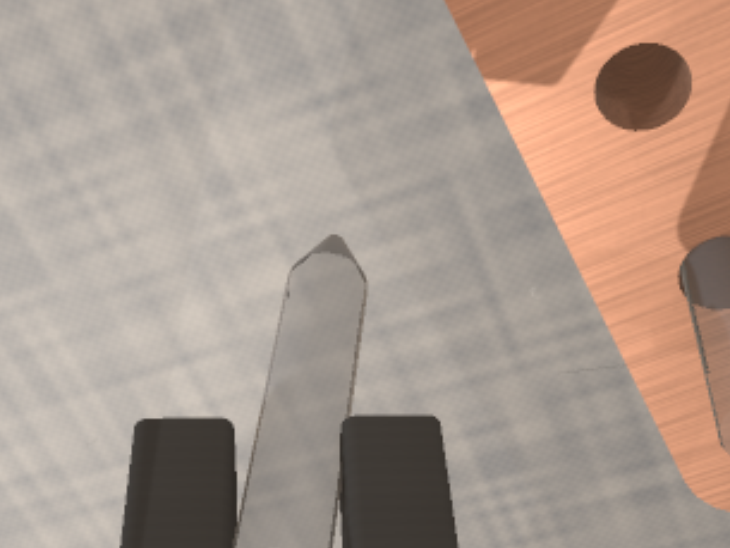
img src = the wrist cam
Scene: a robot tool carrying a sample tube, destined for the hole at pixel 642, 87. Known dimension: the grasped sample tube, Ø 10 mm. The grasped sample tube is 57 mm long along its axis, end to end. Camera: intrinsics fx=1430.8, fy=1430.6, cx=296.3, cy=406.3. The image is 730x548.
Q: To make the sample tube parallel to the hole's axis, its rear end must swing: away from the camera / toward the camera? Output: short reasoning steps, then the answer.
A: Tip at [334, 242]
50 mm back along its center line: [285, 530]
If it were straight, that would be at [303, 506]
The difference has a component of 24.6 px away from the camera
At about 7.32 px/mm, that's 24.6 / 7.32 = 3.4 mm
Its rear end leans asin(3.4 / 50) = 4° that way, so its tip points toward the camera
=> toward

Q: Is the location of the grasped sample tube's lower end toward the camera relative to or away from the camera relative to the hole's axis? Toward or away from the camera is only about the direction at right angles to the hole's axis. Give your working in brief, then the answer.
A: Tip at [334, 242], hole at [642, 87]
Gap along the axis ≈ 0.3 mm
Pushed straight in, it lands at [334, 241]
Its miss has a component of 135.6 px away from the camera
Scale that way ≈ 7.25 px/mm
Offset = 135.6 / 7.25 = 18.7 mm
=> away

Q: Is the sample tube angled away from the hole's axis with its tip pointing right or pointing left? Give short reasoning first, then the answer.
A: Tip at [334, 242]
50 mm back along its center line: [285, 530]
If it were straight, that would be at [303, 506]
The difference has a component of 21.7 px left
At about 9.76 px/mm, that's 21.7 / 9.76 = 2.2 mm
Its rear end leans asin(2.2 / 50) = 3° that way, so its tip points right
=> right

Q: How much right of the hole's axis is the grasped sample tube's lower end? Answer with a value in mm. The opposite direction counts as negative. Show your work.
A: Tip at [334, 242], hole at [642, 87]
Gap along the axis ≈ 0.3 mm
Pushed straight in, it lands at [334, 241]
Its miss has a component of 312.7 px left
Scale that way ≈ 8.26 px/mm
Offset = 312.7 / 8.26 = 37.9 mm
=> -37.9
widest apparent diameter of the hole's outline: 100 px
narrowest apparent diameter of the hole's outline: 85 px
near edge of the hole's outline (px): [644, 42]
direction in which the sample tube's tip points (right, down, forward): [0.12, -0.67, 0.73]
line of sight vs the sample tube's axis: 36°
